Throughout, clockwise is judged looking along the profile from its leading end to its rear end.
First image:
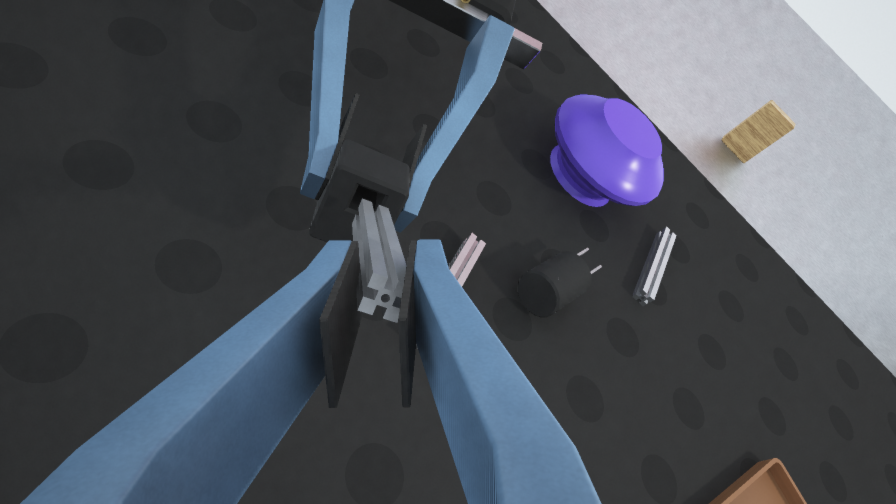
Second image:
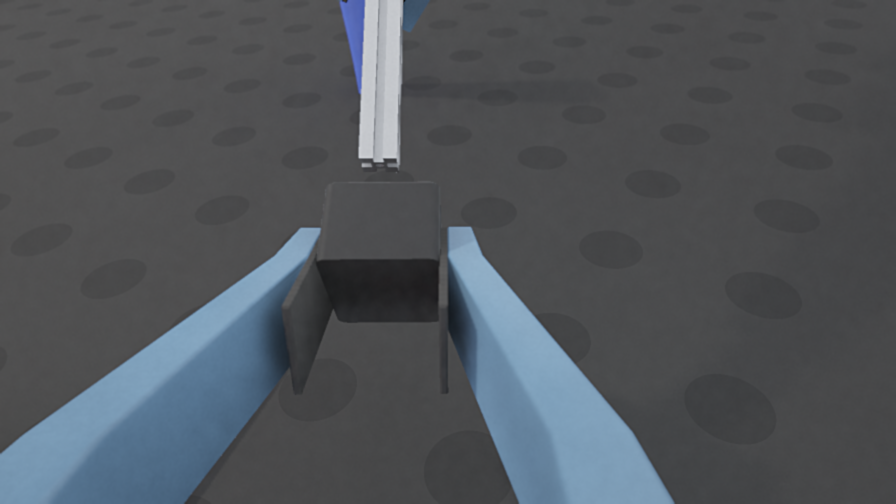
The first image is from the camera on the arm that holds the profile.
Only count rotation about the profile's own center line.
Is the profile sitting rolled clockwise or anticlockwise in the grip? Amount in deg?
24° anticlockwise
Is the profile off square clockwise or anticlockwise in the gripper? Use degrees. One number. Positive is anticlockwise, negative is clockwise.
24
